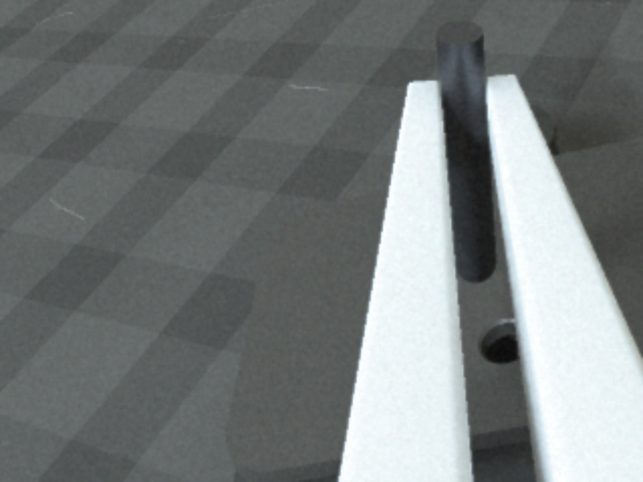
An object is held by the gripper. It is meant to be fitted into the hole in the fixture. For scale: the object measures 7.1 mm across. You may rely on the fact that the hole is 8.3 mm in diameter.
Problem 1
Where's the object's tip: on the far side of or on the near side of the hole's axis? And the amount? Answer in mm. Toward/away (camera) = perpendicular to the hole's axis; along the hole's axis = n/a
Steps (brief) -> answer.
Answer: Tip at (476, 277), hole at (505, 340)
Gap along the axis ≈ 7.8 mm
Pushed straight in, it lands at (487, 313)
Its miss has a component of 31.7 px to the far side
Scale that way ≈ 4.61 px/mm
Offset = 31.7 / 4.61 = 6.9 mm
Answer: far side, 6.9 mm
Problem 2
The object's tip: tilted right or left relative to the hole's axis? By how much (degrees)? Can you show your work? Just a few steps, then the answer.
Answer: Tip at (476, 277)
30 mm back along its center line: (465, 122)
If it were straight, that would be at (427, 128)
The difference has a component of 37.6 px right
At about 6.47 px/mm, that's 37.6 / 6.47 = 5.8 mm
Its rear end leans asin(5.8 / 30) = 11° that way, so its tip points left
Answer: left, 11°
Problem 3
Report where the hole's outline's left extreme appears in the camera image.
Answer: (480, 349)
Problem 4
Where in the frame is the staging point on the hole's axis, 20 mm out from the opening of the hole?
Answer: (474, 243)
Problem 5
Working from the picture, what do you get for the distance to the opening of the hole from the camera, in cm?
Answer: 19.1 cm
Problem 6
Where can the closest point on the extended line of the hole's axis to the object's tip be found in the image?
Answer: (493, 303)
